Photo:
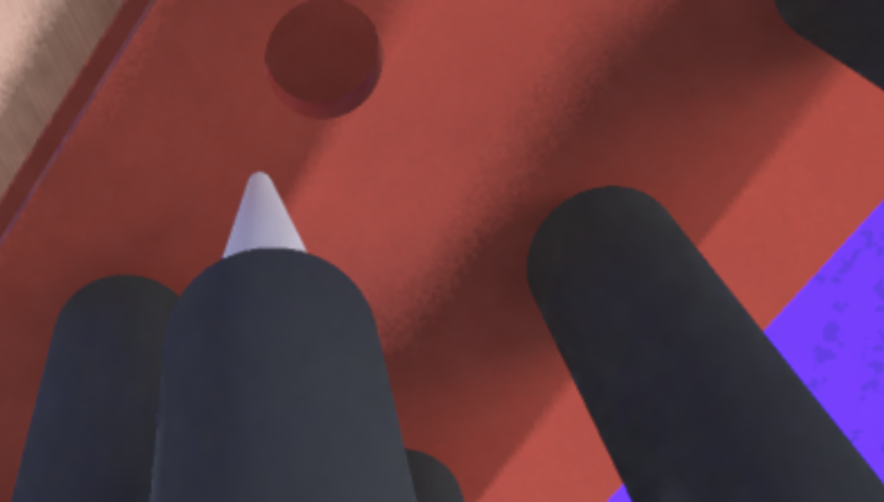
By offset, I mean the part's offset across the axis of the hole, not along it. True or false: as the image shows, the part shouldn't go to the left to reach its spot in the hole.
True
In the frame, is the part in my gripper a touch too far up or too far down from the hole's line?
down
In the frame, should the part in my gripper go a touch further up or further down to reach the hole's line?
up
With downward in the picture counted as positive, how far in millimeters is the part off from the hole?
+9.3 mm
